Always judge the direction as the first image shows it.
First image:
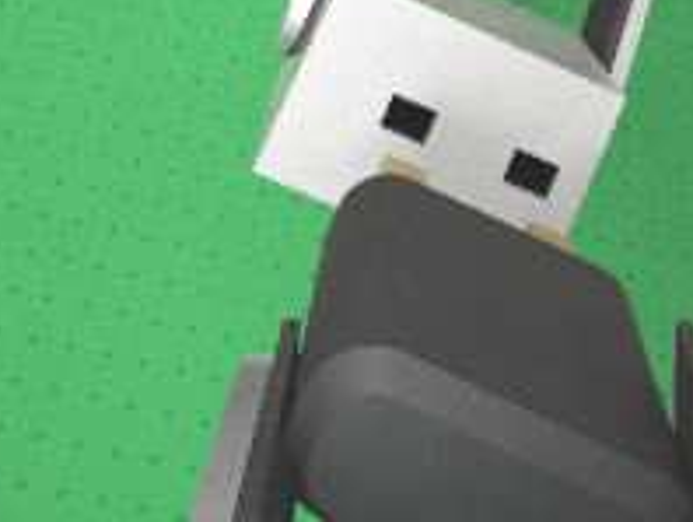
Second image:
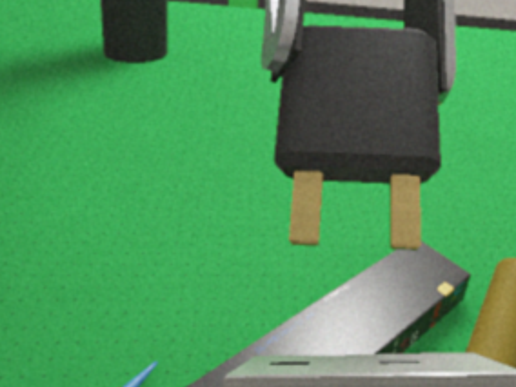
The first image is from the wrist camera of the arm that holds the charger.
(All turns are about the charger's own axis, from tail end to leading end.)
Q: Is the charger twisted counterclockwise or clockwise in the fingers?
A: Clockwise

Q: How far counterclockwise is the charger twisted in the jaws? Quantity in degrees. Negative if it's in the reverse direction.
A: -24
